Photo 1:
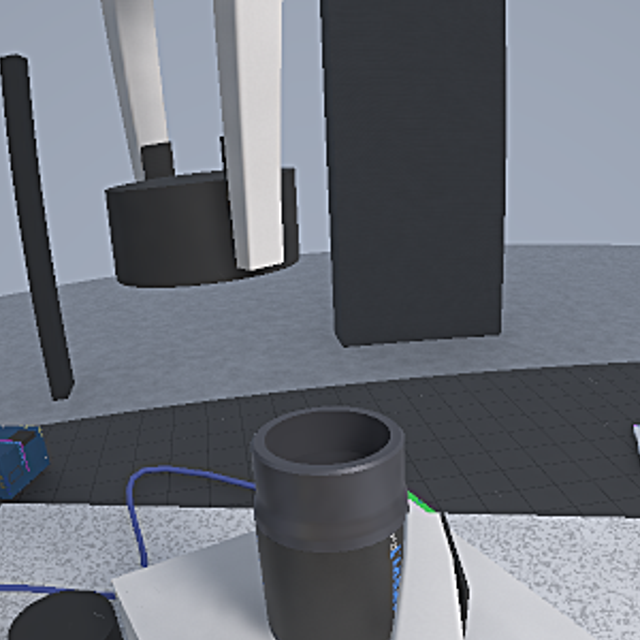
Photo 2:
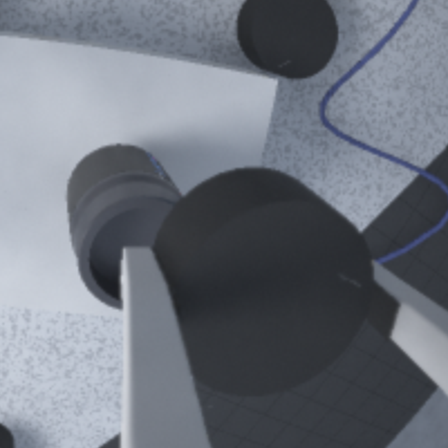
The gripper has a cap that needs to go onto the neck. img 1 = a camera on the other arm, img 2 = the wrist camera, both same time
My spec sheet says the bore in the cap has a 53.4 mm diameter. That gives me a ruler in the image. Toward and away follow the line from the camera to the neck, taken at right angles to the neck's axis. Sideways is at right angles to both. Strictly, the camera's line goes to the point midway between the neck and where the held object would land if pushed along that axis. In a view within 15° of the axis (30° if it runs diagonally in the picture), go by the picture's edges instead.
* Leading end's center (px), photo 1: (208, 265)
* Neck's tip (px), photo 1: (327, 435)
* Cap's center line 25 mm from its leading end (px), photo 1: (200, 186)
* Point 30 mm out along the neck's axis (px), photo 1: (322, 351)
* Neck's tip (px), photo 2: (141, 257)
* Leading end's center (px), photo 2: (244, 259)
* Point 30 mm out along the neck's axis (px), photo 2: (154, 293)
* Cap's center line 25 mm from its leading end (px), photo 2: (273, 301)
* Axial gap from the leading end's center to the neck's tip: 61 mm
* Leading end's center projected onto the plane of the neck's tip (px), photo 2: (194, 193)
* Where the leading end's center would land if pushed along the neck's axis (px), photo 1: (228, 441)
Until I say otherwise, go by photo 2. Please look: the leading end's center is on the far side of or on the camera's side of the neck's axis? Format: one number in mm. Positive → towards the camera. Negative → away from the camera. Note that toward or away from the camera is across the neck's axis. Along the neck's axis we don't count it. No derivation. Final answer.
14
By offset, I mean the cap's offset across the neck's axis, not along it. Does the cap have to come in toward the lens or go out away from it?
out
